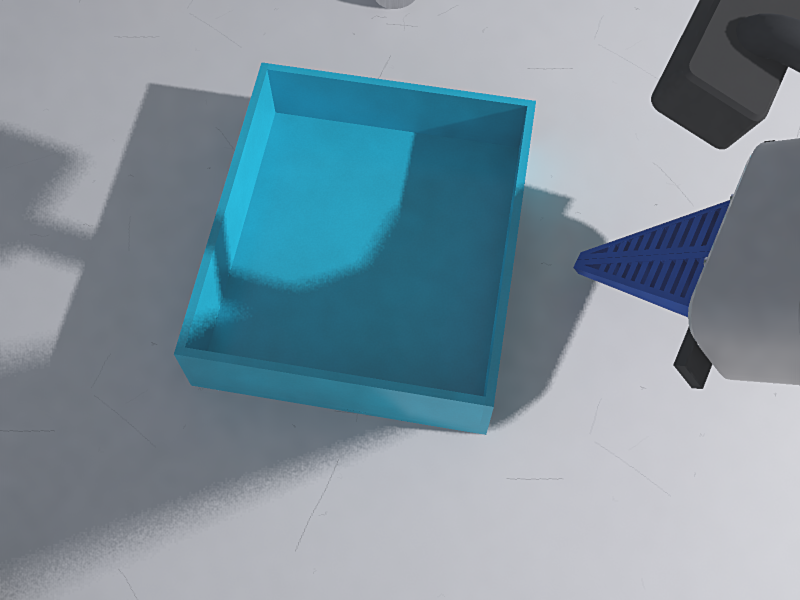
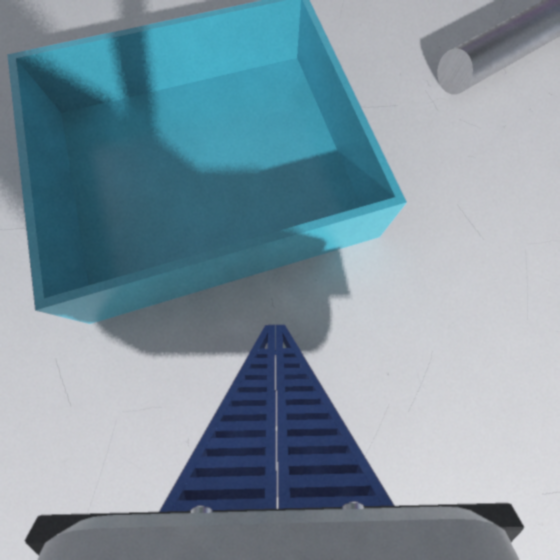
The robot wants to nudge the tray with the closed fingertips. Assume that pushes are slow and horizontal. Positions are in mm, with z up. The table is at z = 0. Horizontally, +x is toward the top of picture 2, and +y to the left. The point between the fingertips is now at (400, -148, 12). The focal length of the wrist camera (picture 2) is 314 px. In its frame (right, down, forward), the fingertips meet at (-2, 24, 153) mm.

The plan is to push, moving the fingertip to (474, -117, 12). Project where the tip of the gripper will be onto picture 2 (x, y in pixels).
(220, 193)

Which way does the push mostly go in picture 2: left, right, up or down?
up

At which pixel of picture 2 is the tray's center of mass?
(205, 158)

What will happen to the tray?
It slides along with almost no turn.

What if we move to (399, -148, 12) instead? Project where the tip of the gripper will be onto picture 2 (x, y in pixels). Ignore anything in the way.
(275, 330)

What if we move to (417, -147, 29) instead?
(275, 286)
